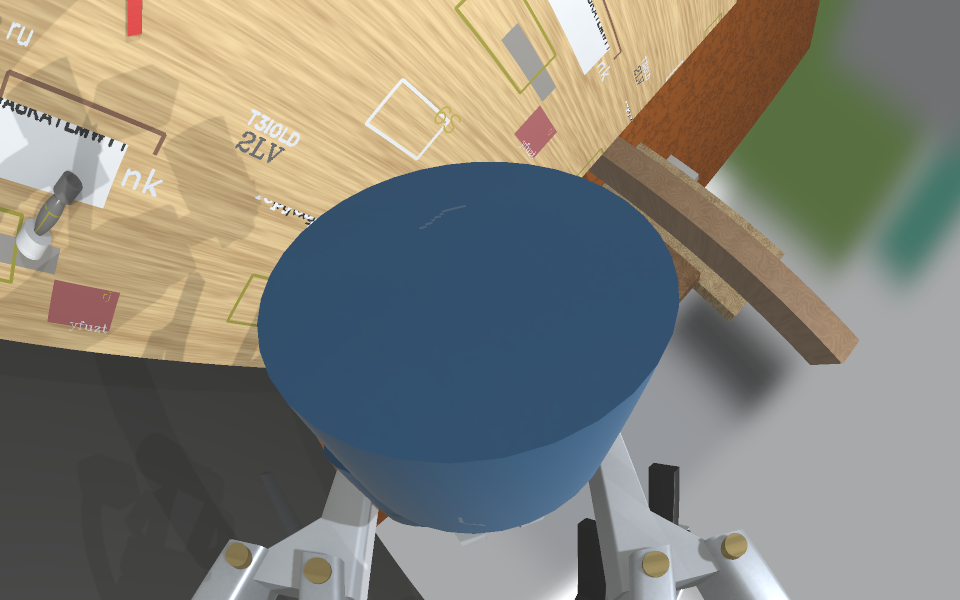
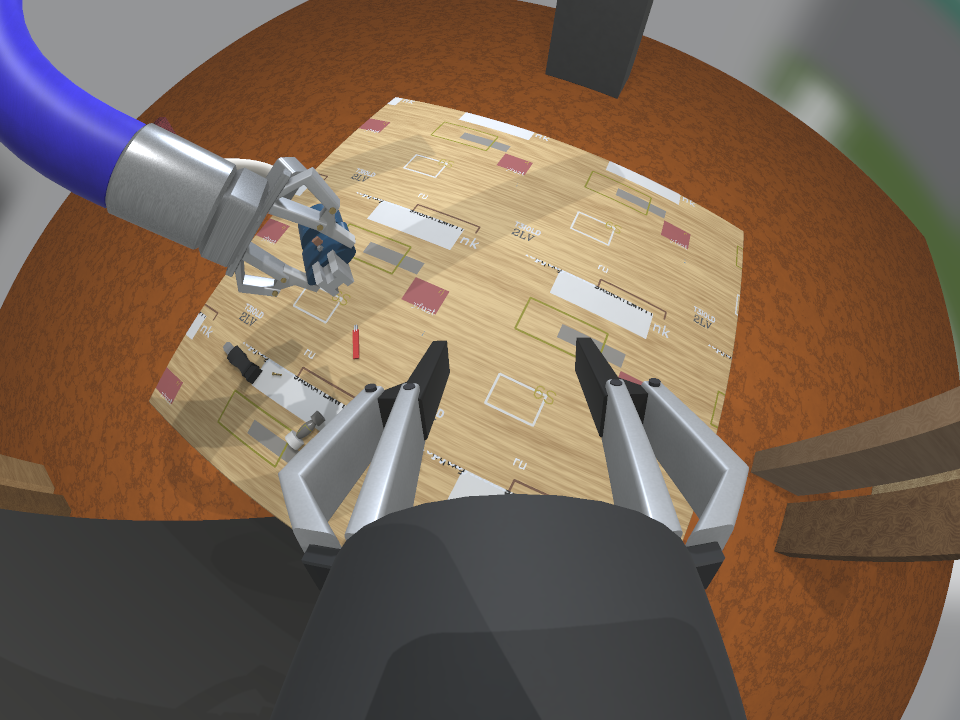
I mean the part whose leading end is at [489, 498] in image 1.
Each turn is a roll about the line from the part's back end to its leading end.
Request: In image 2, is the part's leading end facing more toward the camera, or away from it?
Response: Toward
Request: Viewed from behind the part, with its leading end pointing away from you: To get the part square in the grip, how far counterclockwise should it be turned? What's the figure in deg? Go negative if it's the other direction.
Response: -19
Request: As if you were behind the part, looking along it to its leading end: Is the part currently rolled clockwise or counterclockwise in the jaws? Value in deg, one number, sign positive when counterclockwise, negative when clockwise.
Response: 19
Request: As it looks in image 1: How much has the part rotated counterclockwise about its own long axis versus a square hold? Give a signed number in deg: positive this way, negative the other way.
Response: 19
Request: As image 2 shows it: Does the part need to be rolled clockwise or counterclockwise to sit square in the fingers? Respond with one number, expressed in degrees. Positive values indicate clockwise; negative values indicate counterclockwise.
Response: -19
